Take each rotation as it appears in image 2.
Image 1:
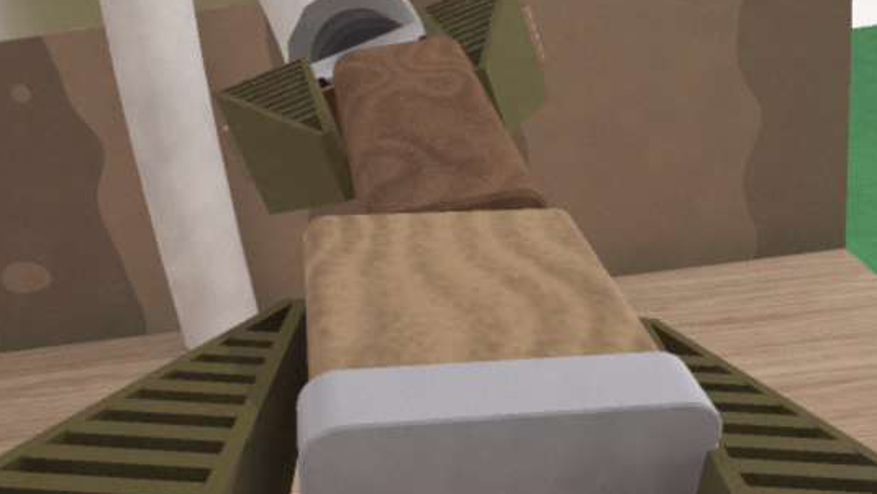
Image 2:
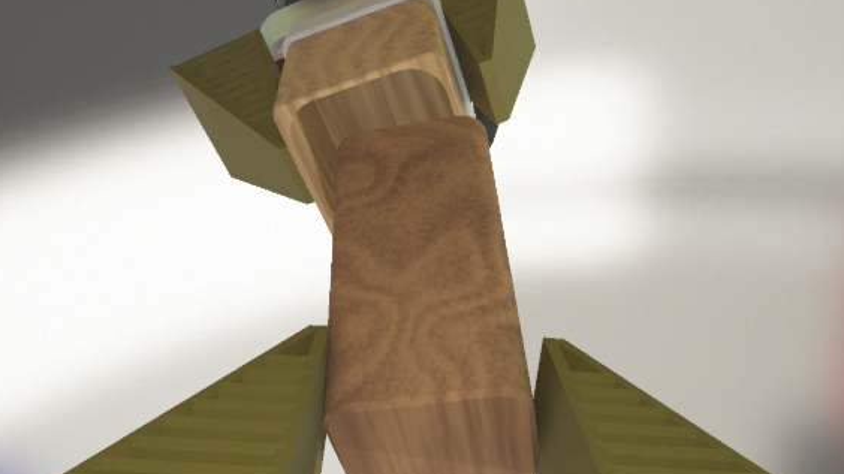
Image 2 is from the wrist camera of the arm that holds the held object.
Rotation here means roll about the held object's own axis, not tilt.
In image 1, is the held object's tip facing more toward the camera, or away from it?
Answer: toward
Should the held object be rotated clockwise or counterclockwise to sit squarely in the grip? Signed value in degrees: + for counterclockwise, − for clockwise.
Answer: -12
